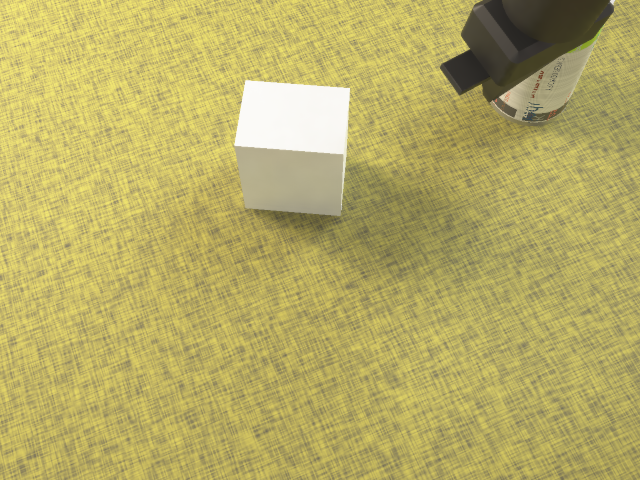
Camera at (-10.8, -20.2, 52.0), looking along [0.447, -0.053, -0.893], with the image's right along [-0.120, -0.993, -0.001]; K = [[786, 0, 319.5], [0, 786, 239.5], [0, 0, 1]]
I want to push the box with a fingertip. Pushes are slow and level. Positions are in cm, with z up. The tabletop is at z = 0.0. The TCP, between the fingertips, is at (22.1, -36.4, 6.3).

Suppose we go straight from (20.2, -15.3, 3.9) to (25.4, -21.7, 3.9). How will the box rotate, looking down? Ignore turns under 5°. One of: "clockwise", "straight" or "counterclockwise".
clockwise
